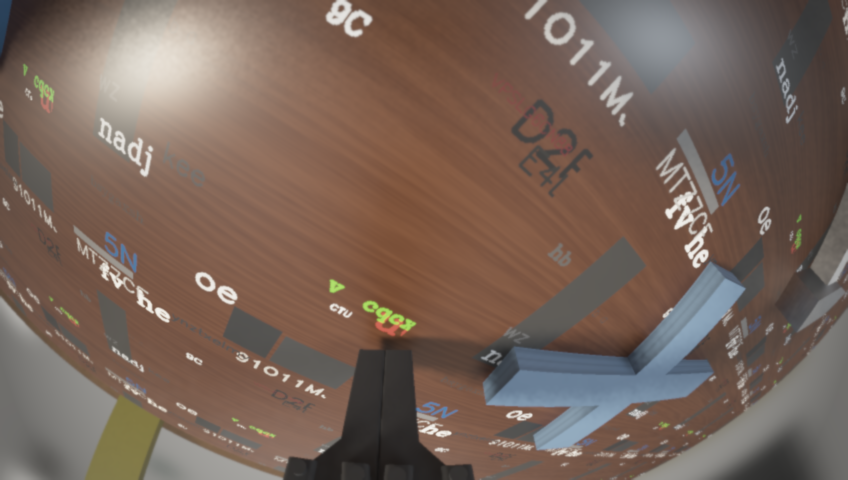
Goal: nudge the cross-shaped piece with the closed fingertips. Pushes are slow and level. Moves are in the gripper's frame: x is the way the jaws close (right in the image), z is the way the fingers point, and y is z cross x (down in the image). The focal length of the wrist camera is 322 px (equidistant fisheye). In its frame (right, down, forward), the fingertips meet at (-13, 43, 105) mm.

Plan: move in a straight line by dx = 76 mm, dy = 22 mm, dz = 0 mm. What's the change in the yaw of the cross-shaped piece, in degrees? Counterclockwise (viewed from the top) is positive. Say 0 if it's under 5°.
0

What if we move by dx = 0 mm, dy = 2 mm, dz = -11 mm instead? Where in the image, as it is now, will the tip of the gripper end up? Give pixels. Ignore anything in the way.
(386, 395)

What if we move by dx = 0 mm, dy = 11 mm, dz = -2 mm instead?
(388, 385)
